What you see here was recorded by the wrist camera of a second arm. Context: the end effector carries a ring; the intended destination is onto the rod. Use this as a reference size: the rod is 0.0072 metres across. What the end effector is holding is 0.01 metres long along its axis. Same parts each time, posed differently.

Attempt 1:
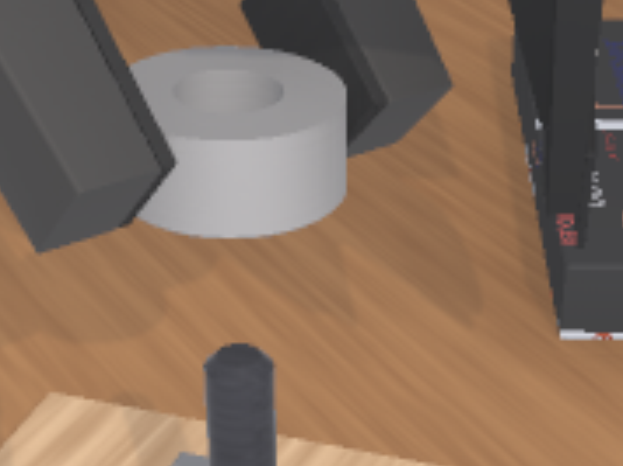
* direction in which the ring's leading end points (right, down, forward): [-0.07, 0.82, 0.56]

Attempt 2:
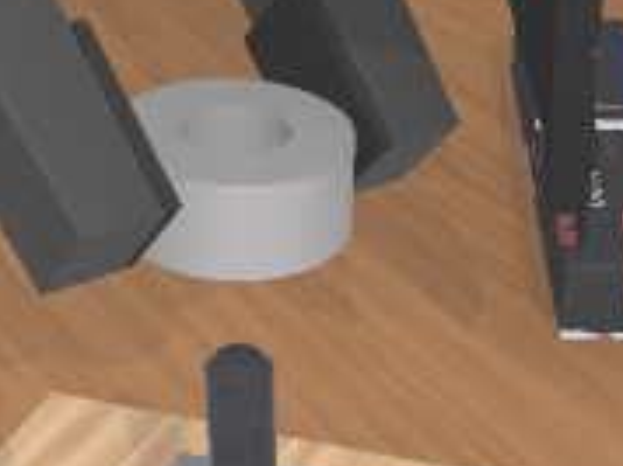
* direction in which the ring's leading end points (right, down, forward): [-0.11, 0.80, 0.59]

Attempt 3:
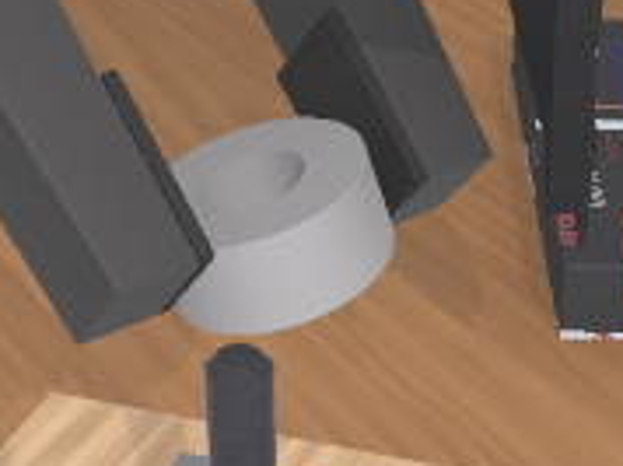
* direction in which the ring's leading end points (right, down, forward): [0.22, 0.75, 0.63]

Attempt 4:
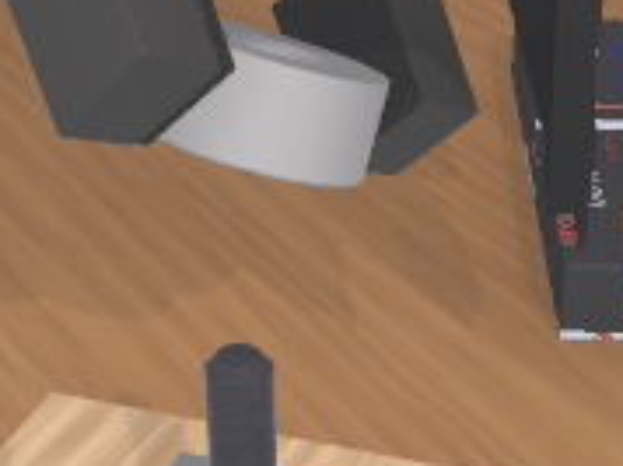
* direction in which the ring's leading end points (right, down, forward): [-0.30, 0.91, 0.28]

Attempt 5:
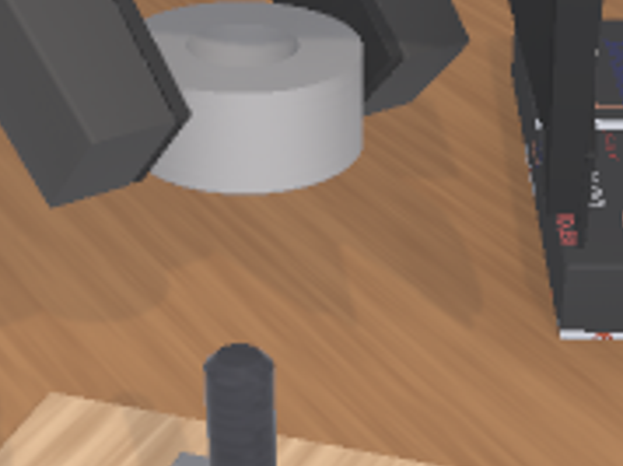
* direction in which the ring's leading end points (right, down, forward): [-0.07, 0.82, 0.57]

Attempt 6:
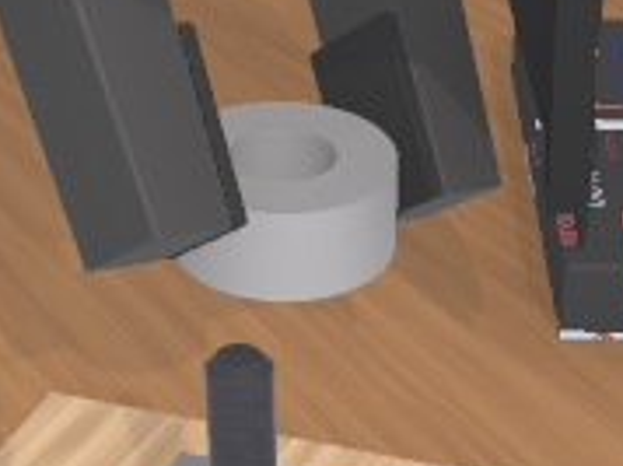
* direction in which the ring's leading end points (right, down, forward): [-0.08, 0.78, 0.62]

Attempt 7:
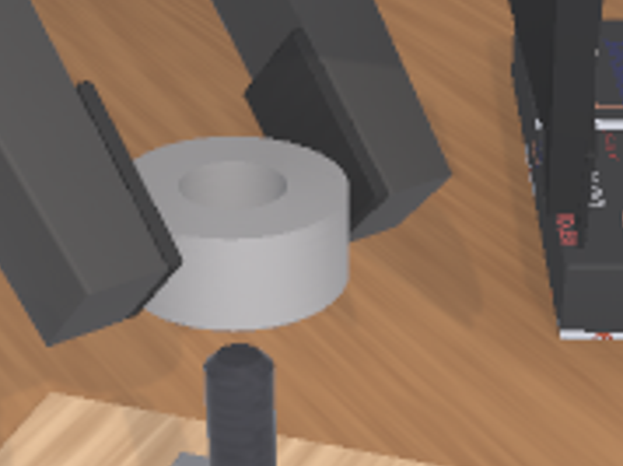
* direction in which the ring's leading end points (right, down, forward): [-0.07, 0.82, 0.57]

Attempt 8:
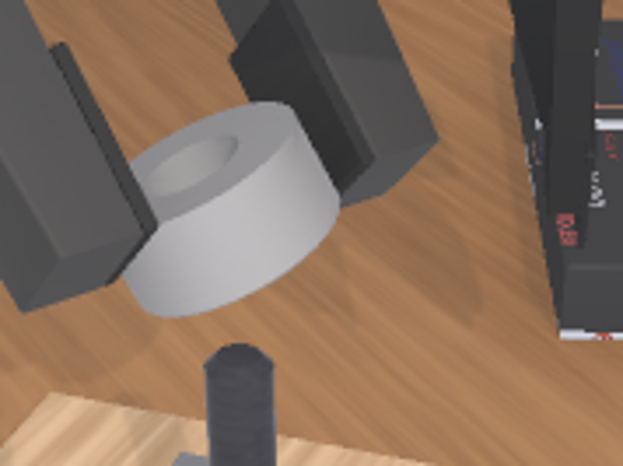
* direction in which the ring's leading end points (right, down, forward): [0.38, 0.75, 0.54]
